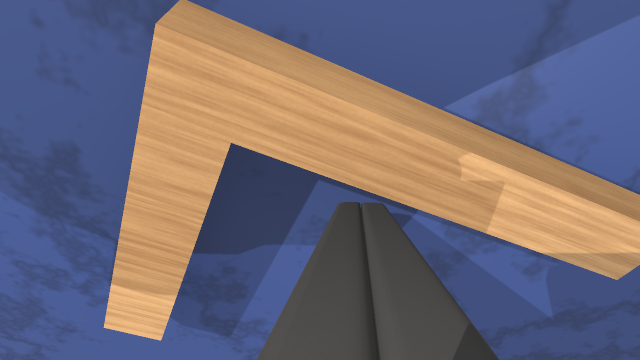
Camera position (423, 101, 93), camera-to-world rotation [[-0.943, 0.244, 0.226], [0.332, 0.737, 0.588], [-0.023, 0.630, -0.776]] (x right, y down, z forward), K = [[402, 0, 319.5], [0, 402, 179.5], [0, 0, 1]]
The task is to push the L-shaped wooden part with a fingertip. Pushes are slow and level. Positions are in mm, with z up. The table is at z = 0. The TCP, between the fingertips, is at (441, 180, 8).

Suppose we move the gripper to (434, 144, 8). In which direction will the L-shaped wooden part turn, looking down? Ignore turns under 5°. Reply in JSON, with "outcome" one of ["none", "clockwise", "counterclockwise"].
{"outcome": "counterclockwise"}
